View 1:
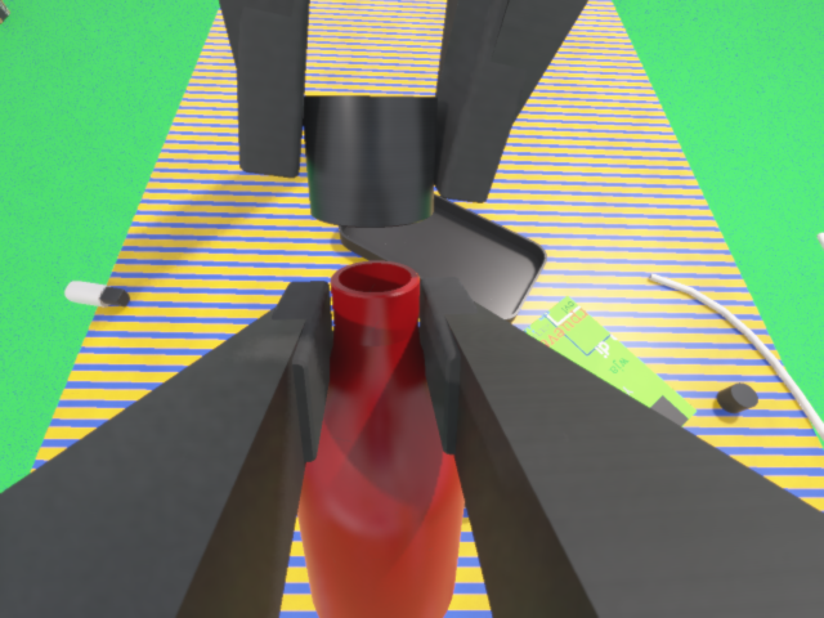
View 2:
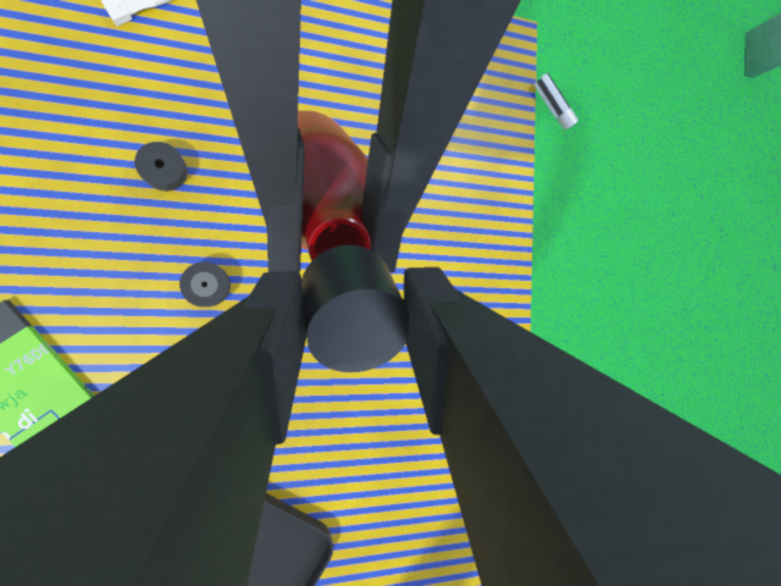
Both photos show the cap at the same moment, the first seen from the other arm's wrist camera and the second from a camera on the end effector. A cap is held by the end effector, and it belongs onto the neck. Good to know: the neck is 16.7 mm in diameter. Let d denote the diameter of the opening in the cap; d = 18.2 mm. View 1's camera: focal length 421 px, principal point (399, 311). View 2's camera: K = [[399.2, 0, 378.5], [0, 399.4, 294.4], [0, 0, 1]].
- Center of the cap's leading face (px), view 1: (372, 212)
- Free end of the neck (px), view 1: (375, 276)
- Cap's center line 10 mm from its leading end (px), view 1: (370, 155)
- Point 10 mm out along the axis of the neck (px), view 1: (373, 224)
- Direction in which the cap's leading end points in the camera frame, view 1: [-0.01, 0.90, 0.44]
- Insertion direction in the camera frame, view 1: [0.00, 0.88, 0.48]
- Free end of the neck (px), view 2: (340, 248)
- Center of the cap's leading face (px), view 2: (346, 285)
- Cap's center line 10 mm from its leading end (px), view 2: (353, 308)
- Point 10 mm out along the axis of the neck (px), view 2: (346, 265)
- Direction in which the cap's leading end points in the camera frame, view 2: [-0.22, -0.56, 0.80]
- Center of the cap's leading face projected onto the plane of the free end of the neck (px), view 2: (339, 265)
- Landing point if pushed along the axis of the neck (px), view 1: (373, 266)
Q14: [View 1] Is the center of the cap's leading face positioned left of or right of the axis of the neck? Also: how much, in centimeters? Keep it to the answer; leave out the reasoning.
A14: 0.02 cm left
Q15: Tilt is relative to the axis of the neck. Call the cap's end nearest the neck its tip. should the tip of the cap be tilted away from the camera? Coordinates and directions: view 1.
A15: yes
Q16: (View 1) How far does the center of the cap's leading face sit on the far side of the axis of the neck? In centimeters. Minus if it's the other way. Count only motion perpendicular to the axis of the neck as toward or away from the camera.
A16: +0.51
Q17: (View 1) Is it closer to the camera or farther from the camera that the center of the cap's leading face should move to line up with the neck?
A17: Closer
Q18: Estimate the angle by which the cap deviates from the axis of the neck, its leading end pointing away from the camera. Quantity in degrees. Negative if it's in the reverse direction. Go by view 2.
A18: -2
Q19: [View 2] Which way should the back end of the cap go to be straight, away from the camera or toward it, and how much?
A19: Toward the camera, 2 degrees.
